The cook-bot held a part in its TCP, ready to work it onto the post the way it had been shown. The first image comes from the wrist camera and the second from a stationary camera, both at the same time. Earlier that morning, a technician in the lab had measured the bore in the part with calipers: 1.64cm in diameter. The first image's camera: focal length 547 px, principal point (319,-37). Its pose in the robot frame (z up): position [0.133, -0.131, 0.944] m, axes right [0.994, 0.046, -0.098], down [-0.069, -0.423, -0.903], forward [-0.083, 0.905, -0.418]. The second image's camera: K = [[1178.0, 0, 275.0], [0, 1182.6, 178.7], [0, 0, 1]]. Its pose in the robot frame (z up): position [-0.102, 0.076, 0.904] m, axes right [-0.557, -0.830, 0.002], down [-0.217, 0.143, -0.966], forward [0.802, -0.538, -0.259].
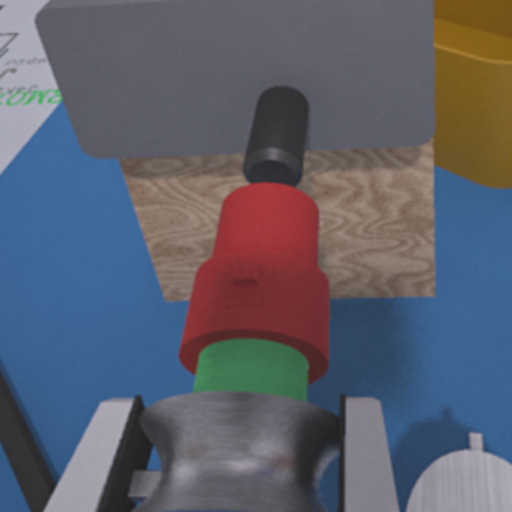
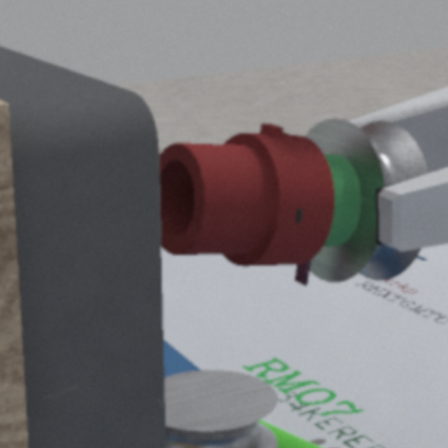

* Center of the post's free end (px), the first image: (271,177)
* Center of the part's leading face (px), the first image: (270,211)
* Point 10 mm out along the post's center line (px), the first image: (266,209)
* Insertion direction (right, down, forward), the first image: [0.05, -0.42, 0.90]
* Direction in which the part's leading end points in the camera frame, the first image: [0.03, -0.56, 0.82]
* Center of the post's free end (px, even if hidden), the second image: (127,215)
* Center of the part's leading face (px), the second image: (174,199)
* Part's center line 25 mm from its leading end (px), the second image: (272,199)
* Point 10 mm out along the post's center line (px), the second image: (170,207)
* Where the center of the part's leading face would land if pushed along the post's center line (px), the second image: (124,207)
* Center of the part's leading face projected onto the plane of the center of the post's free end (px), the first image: (276,173)

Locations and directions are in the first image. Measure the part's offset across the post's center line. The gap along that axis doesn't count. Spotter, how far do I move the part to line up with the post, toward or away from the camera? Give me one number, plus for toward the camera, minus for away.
-1.5 mm

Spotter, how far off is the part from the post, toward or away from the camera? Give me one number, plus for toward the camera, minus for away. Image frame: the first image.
+1.5 mm

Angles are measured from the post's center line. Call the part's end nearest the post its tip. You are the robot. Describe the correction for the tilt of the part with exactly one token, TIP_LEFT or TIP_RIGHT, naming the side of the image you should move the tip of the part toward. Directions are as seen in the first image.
TIP_RIGHT

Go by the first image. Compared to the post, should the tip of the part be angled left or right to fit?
Right.

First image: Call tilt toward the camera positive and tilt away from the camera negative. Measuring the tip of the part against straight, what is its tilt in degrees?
+9°

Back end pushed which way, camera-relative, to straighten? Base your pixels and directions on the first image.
Toward the camera.
